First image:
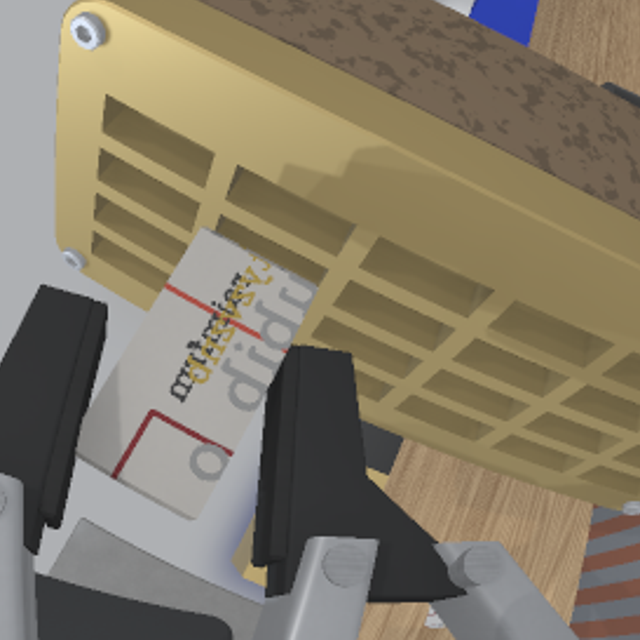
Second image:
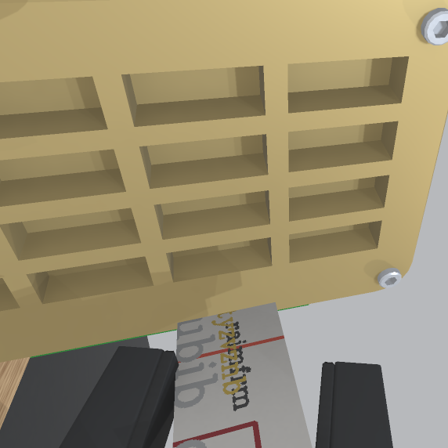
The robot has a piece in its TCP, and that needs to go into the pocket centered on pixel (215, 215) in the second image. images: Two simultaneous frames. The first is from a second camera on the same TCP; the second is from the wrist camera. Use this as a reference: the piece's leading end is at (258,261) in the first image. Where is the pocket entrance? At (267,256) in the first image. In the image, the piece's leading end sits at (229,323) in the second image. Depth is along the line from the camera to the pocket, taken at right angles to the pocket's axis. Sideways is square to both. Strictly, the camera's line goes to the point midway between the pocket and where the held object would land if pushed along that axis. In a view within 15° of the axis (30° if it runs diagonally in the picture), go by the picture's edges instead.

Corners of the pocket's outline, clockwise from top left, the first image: (220,213), (329,269), (312,296), (210,243)
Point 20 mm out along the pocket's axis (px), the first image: (212,357)
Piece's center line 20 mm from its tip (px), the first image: (181,399)
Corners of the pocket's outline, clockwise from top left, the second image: (153,204), (268,190), (270,224), (162,239)
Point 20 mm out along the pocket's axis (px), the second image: (224,313)
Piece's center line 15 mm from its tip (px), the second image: (237,392)
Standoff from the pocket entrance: 12.1 mm
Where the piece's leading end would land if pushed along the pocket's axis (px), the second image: (224,269)
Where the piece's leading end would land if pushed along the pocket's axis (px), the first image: (292,200)

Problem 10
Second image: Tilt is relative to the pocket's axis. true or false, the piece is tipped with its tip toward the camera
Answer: false

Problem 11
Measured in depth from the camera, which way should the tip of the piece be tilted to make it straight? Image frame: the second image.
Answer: Toward the camera

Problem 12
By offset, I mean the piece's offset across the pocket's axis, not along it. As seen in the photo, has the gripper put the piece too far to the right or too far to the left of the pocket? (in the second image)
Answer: It has put it too far to the right.

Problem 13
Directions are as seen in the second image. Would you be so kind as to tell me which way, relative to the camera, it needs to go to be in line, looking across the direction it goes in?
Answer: Toward the camera

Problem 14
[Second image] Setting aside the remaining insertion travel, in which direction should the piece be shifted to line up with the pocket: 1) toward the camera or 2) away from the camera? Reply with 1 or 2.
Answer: 1
